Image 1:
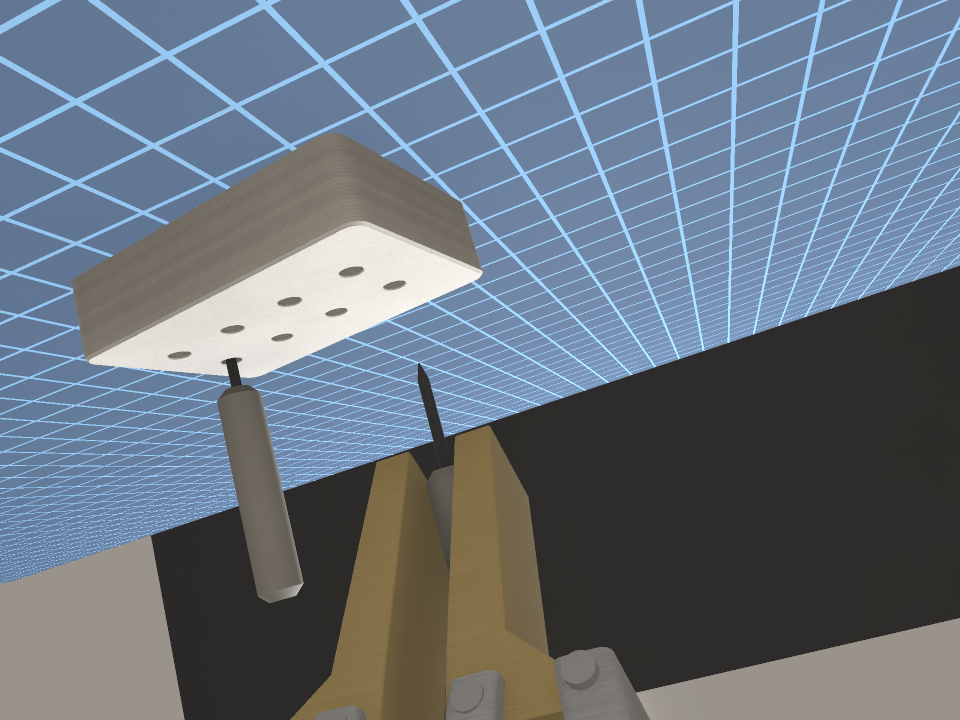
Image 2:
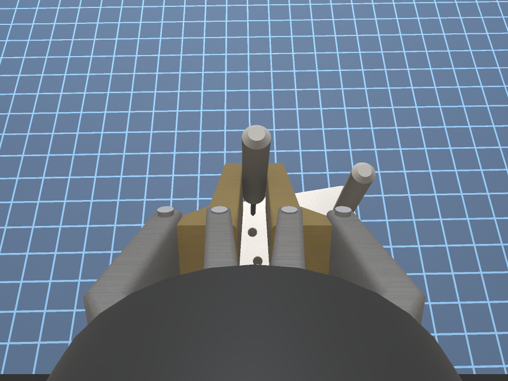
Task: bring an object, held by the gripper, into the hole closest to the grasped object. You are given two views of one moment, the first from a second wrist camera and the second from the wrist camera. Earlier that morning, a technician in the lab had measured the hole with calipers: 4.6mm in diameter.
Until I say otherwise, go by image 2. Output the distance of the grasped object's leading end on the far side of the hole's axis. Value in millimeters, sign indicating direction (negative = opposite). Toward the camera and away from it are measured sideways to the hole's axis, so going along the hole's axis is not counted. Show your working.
Image 2: tip at (252, 215), hole at (252, 232)
Image 1: tip at (418, 363), hole at (394, 285)
Let g be the gap along the axis, d the offset away from image 2's camera, and s the offset to the right in image 2
s ≈ 0.3 mm
In image 2 it looks 7.7 mm out along the axis: 0.31 g + 0.95 d = 7.7
In image 1 it looks 16.2 mm out along the axis: 0.94 g + 0.32 d + 0.11 s = 16.2
Solving: g = 16.2 mm, d = 2.8 mm
So: 2.8

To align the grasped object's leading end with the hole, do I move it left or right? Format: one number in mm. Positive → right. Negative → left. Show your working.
Tip at (252, 215), hole at (252, 232)
Gap along the axis ≈ 16.2 mm
Pushed straight in, it lands at (252, 227)
Its miss has a component of 0.6 px right
Scale that way ≈ 1.99 px/mm
Offset = 0.6 / 1.99 = 0.3 mm
So: -0.3

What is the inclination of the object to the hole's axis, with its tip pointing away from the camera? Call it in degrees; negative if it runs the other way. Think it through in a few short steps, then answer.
If it were straight, the object would be seen about 21° from end-on
It's seen about 23° from end-on
Its back end leans 23 - 21 = 2° away from the camera, so its tip points toward the camera
So: -2
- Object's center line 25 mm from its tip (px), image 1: (451, 484)
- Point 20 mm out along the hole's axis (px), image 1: (420, 378)
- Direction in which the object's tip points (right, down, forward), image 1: [-0.27, -0.95, 0.18]
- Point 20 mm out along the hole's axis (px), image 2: (252, 218)
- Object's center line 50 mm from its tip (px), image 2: (255, 162)
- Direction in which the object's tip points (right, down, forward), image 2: [-0.02, 0.44, 0.90]
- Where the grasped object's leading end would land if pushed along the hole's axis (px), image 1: (398, 289)

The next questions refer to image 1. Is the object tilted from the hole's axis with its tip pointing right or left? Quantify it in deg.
0 degrees

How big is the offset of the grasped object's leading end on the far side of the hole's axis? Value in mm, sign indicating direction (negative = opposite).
2.7
